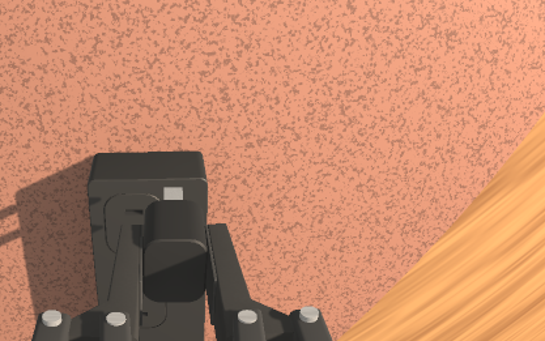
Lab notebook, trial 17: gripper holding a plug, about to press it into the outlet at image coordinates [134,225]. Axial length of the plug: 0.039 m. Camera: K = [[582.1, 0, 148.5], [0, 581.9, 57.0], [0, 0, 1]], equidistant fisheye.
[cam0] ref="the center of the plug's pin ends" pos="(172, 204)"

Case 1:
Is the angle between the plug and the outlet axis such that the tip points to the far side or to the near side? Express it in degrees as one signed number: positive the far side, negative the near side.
-1
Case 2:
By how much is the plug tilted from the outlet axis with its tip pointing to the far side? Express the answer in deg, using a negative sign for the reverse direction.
-1
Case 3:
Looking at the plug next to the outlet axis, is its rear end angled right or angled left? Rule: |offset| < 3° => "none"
none
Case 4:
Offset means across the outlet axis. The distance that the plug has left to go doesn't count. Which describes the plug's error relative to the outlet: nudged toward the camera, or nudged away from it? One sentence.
It's nudged toward the camera.
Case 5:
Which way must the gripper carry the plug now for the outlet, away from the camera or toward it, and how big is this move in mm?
Away from the camera, 22.1 mm.
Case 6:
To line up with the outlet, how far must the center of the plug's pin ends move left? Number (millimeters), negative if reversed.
14.1
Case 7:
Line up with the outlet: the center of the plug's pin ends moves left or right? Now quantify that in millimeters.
Left, 14.1 mm
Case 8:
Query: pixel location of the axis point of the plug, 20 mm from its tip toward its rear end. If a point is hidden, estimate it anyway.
(173, 237)
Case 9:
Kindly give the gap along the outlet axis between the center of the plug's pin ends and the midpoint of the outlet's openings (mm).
20.3 mm
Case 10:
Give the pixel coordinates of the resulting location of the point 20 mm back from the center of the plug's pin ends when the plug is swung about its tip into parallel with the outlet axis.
(174, 236)
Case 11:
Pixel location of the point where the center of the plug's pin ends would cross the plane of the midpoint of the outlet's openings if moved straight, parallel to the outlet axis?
(171, 177)
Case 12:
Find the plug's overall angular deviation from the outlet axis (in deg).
2°
